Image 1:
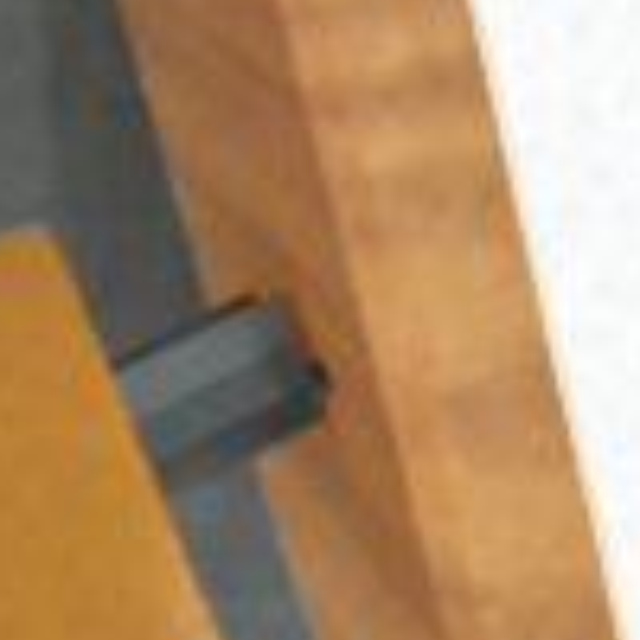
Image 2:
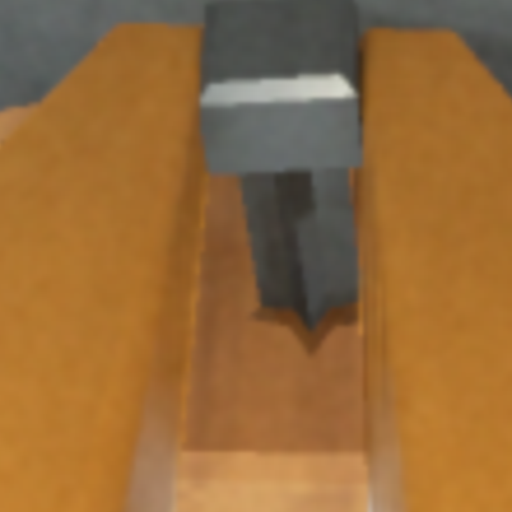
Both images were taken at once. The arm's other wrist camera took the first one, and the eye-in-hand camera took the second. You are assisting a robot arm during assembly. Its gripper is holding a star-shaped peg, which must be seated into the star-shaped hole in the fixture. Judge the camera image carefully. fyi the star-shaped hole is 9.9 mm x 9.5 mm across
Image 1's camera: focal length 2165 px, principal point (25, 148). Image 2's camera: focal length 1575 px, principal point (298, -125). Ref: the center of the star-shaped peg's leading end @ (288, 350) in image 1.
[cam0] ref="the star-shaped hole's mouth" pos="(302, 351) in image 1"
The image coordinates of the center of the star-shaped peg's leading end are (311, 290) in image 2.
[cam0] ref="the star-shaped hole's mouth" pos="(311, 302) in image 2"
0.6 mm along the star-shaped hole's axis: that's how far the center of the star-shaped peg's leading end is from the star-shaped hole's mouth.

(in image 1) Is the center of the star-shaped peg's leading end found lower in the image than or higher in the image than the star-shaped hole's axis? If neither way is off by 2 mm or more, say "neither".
neither

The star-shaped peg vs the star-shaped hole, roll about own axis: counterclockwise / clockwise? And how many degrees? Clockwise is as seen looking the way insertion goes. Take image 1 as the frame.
0°

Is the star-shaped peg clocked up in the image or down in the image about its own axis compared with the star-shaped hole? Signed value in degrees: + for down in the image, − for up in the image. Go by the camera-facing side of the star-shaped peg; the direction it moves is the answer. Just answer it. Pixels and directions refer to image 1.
0

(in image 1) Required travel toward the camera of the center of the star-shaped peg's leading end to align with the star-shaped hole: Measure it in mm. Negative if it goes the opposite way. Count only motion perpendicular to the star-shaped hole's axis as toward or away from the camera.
1

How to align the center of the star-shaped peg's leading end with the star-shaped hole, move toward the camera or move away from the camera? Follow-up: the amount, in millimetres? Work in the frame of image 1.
1 mm toward
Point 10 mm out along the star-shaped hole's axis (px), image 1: (125, 419)
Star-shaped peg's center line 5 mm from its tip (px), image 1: (203, 393)
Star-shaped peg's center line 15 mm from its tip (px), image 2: (292, 151)
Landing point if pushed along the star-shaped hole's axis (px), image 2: (311, 296)
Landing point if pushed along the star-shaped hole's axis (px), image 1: (298, 346)
